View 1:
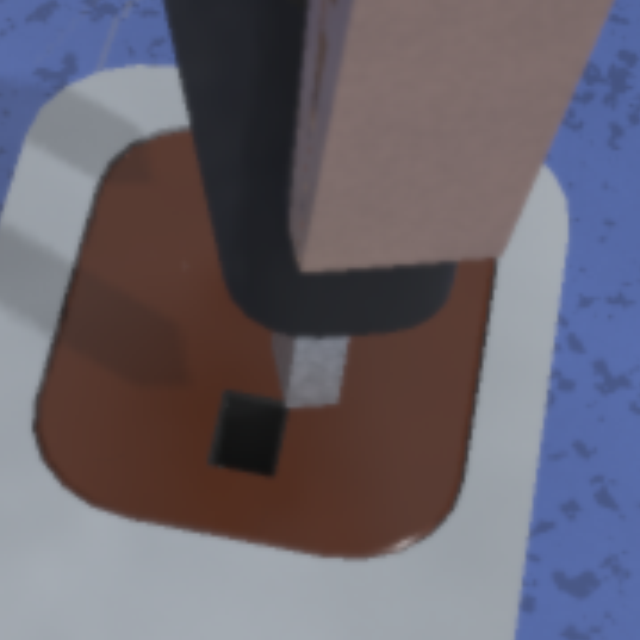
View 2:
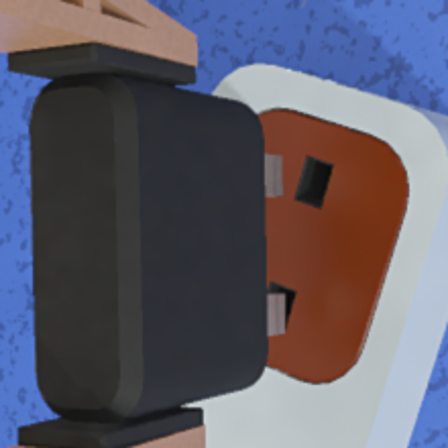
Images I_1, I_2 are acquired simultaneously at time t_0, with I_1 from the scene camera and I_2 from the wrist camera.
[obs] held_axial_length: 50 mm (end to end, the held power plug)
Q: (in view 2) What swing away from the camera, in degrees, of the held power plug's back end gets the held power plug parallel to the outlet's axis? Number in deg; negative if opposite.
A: 0
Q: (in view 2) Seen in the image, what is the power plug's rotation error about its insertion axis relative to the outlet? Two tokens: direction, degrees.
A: anticlockwise 20
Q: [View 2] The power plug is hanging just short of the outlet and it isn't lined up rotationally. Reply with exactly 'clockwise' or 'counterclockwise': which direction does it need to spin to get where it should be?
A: clockwise
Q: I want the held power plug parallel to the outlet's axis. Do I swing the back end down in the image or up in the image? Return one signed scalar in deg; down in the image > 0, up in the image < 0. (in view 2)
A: 0
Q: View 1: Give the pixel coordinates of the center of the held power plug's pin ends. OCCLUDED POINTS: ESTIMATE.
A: (278, 269)
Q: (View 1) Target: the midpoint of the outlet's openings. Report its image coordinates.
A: (272, 327)
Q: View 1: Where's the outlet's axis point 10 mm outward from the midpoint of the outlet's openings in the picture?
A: (282, 247)
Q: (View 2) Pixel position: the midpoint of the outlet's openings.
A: (295, 245)
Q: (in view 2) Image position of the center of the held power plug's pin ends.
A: (274, 245)
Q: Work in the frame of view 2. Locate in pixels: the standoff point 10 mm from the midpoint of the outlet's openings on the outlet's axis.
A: (265, 246)
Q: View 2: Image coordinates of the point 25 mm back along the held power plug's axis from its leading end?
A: (188, 246)
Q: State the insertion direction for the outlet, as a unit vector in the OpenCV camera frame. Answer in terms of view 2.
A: [0.46, -0.04, 0.89]
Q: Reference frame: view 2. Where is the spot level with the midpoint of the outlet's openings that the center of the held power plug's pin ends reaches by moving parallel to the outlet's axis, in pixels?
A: (294, 244)
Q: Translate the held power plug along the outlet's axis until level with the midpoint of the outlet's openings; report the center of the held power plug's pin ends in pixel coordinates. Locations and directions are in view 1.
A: (270, 326)
